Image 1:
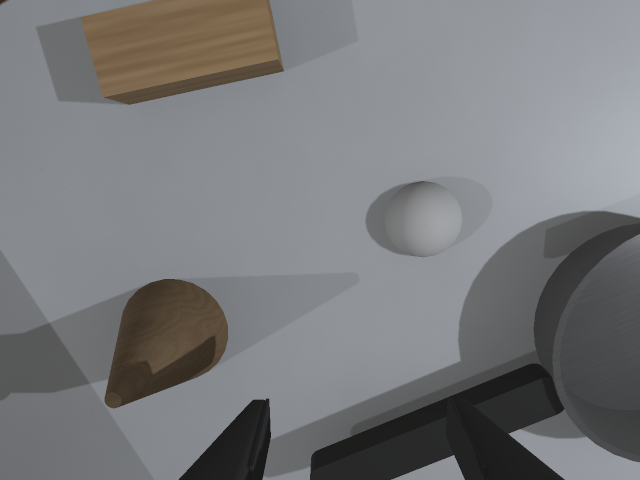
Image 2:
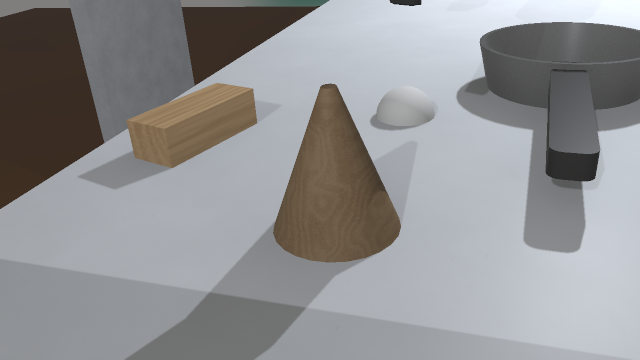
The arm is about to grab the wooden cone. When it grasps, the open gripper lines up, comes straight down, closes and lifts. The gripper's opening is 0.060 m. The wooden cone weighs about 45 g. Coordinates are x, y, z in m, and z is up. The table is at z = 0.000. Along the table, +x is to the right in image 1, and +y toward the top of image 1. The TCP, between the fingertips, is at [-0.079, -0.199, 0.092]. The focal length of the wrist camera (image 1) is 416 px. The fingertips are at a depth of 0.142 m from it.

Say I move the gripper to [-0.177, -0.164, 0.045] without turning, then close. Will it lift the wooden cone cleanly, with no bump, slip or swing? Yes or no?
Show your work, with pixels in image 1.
Open fingertips: [61, 279] and [196, 277]
Their height above the table: 0.045 m
Way in: clear.
Between the pads: nothing. They close 0.023 m to the side of it.
Answer: No
